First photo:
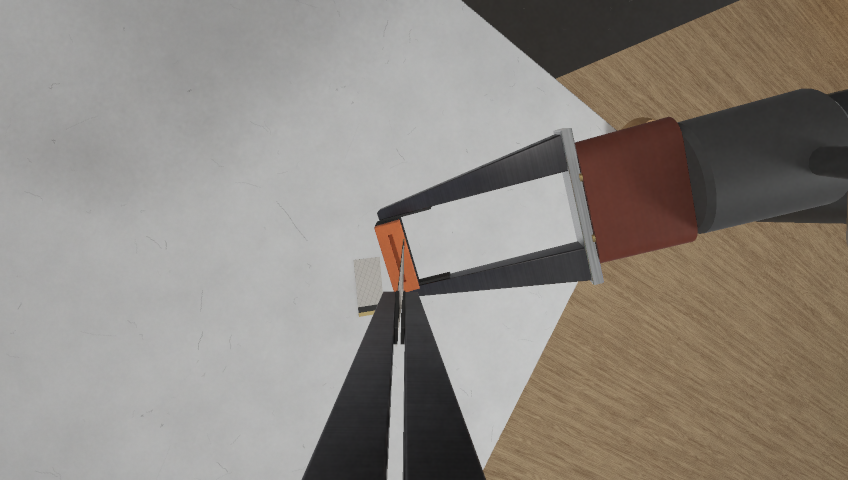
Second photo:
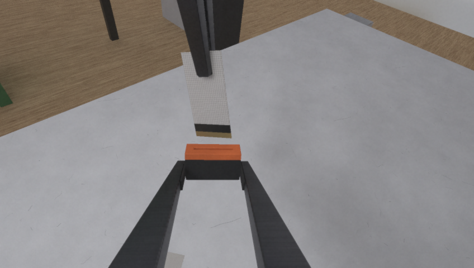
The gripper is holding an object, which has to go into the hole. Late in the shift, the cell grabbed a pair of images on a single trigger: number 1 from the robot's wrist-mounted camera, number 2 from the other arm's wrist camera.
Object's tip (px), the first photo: [401, 262]
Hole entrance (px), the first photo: [397, 258]
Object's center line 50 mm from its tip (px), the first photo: [399, 308]
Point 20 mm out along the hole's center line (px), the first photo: [395, 268]
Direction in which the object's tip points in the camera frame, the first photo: [-0.03, -0.35, 0.94]
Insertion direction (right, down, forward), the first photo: [-0.03, -0.20, 0.98]
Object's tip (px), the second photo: [213, 136]
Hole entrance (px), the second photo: [213, 148]
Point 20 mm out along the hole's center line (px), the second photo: [213, 124]
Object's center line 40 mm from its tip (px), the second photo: [205, 81]
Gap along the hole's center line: 11.5 mm
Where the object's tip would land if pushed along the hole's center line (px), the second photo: [213, 150]
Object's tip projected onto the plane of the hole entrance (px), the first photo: [401, 257]
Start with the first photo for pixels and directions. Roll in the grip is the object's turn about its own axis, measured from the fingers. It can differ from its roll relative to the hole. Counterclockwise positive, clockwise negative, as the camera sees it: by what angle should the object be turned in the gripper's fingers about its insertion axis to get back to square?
4.2°
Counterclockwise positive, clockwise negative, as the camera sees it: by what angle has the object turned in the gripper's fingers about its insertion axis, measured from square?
-4.2°
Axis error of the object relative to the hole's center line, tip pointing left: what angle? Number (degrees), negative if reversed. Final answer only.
0.4
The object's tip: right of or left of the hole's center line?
Right
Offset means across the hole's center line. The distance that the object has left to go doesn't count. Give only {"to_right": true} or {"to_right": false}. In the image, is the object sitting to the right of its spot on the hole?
{"to_right": true}
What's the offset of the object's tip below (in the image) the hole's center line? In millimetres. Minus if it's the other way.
-0.9
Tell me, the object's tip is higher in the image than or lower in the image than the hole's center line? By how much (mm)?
Higher, 0.9 mm
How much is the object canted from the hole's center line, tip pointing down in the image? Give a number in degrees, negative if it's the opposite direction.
-9.1
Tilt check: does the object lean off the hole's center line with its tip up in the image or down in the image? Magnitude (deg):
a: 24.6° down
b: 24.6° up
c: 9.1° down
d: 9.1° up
d
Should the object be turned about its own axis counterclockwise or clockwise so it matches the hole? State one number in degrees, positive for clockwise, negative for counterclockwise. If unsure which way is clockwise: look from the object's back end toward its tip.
-22.3
